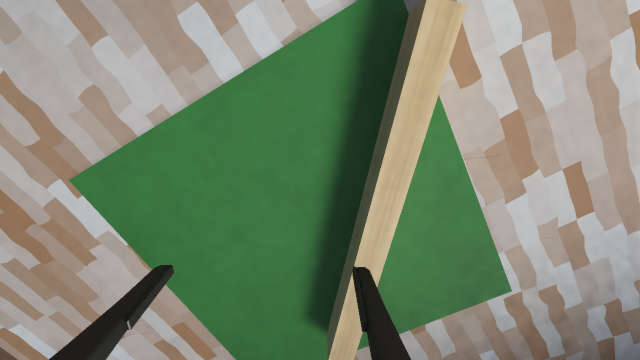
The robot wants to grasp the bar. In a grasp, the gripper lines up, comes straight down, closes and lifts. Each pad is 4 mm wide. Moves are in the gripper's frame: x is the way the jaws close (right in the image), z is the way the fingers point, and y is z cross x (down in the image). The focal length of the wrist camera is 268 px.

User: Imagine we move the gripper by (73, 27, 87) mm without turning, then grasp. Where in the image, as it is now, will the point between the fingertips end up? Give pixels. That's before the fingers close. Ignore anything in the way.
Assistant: (387, 222)

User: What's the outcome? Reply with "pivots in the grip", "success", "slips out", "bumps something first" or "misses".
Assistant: success

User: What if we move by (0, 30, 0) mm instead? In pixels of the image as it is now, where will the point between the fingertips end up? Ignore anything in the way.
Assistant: (267, 326)

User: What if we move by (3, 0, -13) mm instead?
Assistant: (263, 294)

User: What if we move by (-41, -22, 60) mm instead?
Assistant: (209, 169)

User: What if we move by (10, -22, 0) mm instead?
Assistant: (286, 219)
